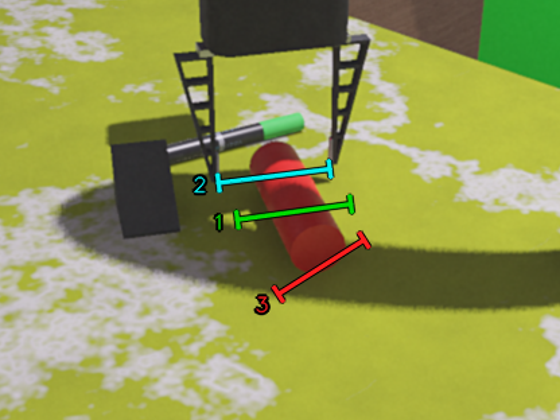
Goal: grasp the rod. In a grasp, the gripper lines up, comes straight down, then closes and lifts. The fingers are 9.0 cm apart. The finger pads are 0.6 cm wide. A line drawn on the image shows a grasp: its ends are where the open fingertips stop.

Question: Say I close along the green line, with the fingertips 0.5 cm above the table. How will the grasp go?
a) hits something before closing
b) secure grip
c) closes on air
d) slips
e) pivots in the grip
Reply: b
